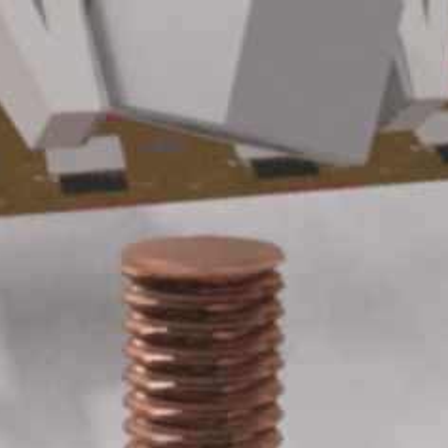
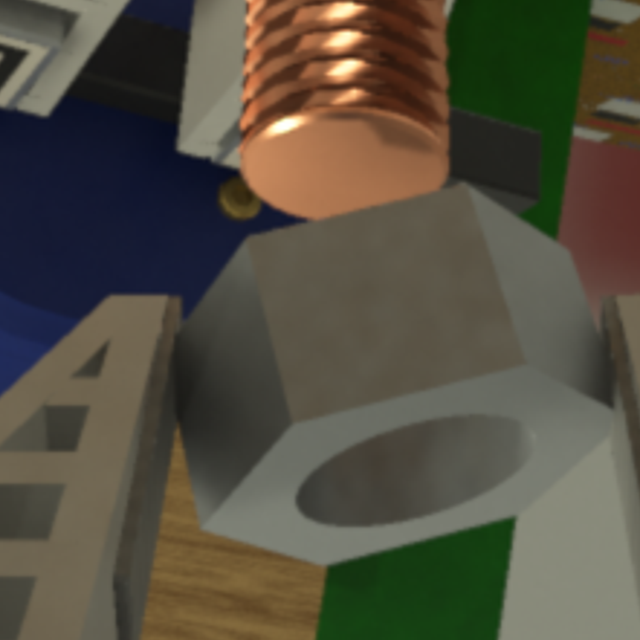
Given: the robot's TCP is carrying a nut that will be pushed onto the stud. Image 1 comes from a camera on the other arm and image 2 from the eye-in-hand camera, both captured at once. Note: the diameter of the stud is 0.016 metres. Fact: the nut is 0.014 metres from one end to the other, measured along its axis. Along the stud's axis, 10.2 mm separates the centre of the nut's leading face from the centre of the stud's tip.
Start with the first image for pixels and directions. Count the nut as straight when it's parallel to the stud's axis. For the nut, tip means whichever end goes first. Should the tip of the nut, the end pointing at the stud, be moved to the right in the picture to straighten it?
Yes

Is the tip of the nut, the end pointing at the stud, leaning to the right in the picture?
No

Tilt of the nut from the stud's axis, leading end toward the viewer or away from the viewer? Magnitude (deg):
6.9 degrees toward

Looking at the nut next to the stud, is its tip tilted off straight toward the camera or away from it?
Its tip is tilted off toward the camera.

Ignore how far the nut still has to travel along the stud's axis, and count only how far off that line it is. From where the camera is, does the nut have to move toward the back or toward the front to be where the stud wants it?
front

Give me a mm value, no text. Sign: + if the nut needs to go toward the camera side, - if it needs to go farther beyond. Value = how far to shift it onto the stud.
1
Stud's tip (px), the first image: (202, 248)
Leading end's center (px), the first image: (218, 134)
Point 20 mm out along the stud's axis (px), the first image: (201, 21)
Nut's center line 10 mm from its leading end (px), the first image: (242, 22)
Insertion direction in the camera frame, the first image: [0.00, 0.94, 0.33]
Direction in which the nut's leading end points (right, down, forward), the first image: [-0.22, 0.95, 0.21]
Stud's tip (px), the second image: (344, 173)
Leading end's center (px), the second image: (366, 297)
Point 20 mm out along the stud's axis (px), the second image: (341, 425)
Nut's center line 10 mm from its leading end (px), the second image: (402, 424)
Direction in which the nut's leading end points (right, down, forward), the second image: [-0.24, -0.81, 0.53]
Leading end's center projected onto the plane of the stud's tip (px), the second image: (367, 173)
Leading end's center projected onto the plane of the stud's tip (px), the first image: (218, 246)

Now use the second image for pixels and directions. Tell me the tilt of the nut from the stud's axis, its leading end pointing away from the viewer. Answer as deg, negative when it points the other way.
0.3
